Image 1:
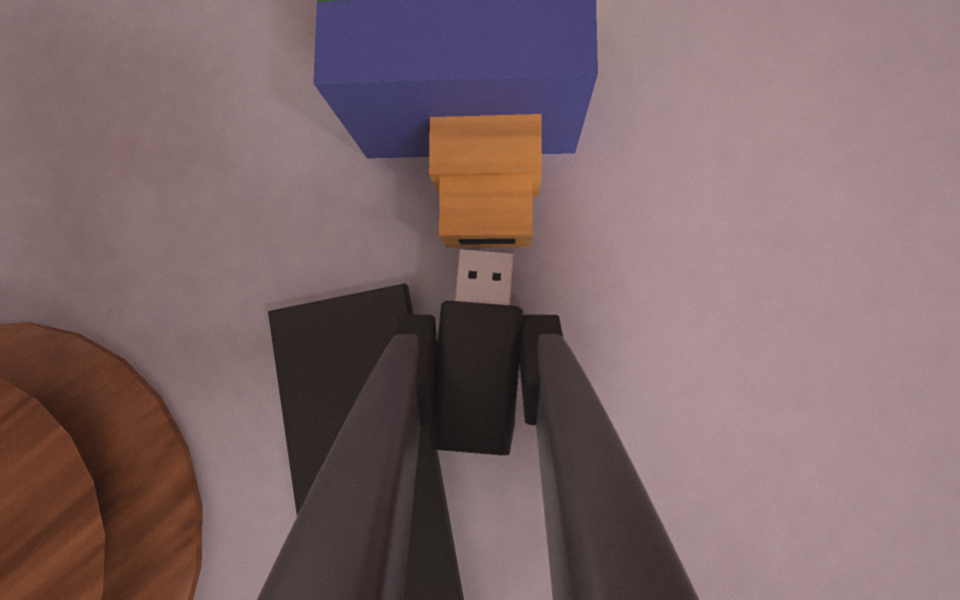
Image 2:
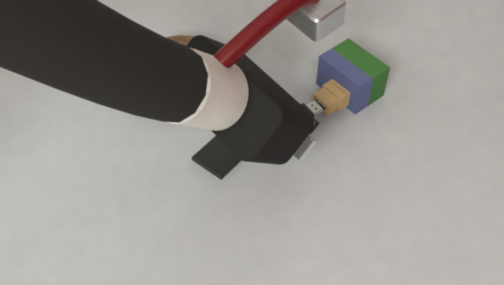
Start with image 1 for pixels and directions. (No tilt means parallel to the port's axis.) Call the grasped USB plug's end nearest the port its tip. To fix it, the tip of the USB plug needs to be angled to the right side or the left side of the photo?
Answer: It needs to be angled to the left side.
